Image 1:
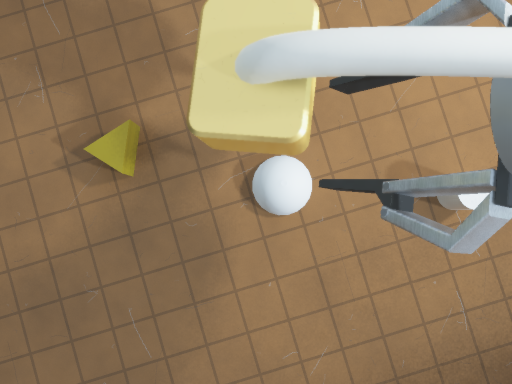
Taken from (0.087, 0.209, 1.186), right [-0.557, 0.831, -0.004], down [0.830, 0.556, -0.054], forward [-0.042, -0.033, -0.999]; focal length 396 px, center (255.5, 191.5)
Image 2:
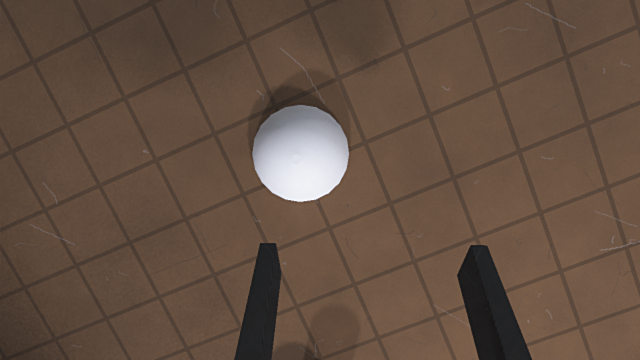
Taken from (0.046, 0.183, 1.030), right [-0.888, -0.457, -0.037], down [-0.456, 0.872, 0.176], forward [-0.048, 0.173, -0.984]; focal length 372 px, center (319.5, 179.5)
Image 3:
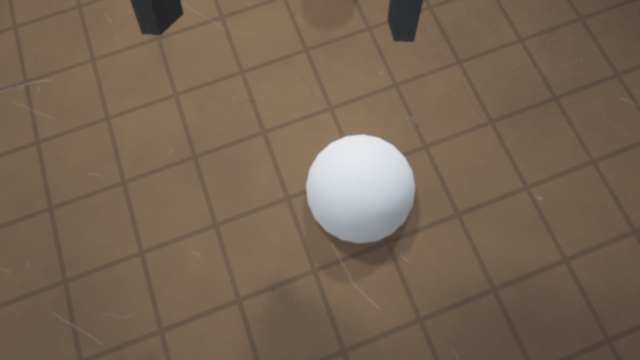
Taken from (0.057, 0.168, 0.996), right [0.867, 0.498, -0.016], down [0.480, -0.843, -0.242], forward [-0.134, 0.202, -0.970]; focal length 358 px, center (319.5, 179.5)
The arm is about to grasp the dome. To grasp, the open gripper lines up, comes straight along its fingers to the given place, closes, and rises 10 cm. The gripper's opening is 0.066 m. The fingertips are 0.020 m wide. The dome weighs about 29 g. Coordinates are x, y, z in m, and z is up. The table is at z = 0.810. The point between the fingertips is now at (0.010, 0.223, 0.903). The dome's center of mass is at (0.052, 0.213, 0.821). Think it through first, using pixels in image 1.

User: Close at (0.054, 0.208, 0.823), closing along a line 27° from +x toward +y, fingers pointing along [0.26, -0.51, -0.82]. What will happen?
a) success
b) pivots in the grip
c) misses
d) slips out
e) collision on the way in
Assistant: Open fingertips: (273, 218) and (281, 147)
Their height above the table: 0.013 m
Way in: clear.
The fingers overlap it by 0.021 m from their tips.
Width at the pads: 0.053 m
Once gripped, the pads press on it about 15° from head-on.
Weight: about 29 g
Center of mass: (282, 184)
The pads can hold that.
Answer: a
